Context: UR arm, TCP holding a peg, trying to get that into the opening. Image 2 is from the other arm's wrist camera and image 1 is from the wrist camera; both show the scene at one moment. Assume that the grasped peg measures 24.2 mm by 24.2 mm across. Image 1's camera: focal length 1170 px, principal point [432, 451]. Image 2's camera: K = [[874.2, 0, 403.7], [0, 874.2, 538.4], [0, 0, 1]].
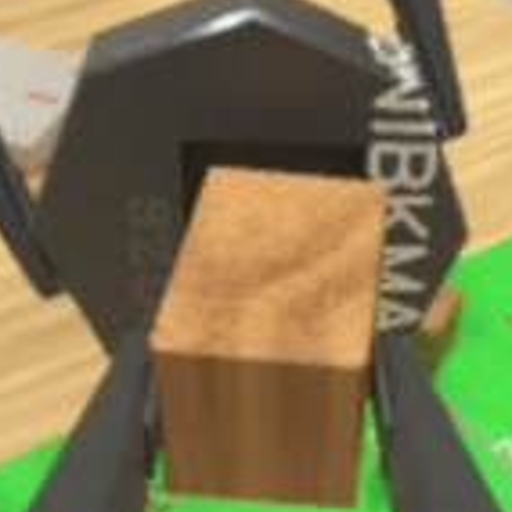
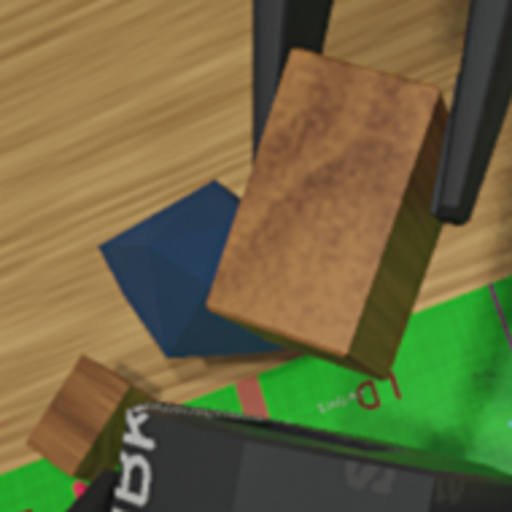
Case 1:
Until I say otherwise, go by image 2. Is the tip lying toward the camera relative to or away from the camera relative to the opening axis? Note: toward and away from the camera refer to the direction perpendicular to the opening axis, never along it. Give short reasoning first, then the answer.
Image 2: tip at [301, 348], opening at [313, 434]
Image 1: tip at [299, 248], opening at [274, 226]
Let g be the gap along the axis, d the offset away from image 2's camera, and s the offset to the right in image 2
s ≈ -4.5 mm
In image 2 it looks 13.6 mm out along the axis: 1.0 g + 0.05 d = 13.6
In image 1 it looks 3.1 mm out along the axis: 0.45 g + 0.83 d + 0.32 s = 3.1
Solving: g = 13.7 mm, d = -2.0 mm
So: Toward
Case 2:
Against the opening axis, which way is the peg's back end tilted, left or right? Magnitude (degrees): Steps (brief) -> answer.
Tip at [301, 348]
30 mm back along its center line: [363, 171]
If it were straight, that would be at [335, 160]
The difference has a component of 29.8 px right
At about 6.29 px/mm, that's 29.8 / 6.29 = 4.7 mm
Its back end leans asin(4.7 / 30) = 9° that way, so its tip points left
So: 9 degrees right
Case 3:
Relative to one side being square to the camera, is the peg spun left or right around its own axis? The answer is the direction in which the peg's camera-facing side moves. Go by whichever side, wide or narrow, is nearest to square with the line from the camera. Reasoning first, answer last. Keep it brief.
Across its tip, its midline runs from [241, 326] to [364, 370]
Square to the camera, that would run from [234, 322] to [366, 373]
So it's rolled about 23° left
So: Left
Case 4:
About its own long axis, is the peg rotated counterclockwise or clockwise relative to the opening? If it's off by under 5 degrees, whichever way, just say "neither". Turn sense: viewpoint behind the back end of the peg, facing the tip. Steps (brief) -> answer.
Across its tip, its midline runs from [241, 326] to [364, 370]
Matched to the opening, that would run from [241, 326] to [364, 370]
So it's rolled about 0°
So: neither
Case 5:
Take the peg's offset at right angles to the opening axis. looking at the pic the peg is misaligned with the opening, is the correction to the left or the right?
to the right
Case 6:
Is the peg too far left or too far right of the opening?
left
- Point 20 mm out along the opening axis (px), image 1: [275, 290]
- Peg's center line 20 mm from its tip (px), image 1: [281, 329]
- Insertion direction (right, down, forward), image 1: [-0.11, -0.61, 0.78]
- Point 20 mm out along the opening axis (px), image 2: [335, 316]
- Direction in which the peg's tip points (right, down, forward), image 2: [-0.34, 0.93, 0.10]
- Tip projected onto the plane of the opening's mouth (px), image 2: [286, 430]
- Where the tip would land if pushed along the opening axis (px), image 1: [297, 206]
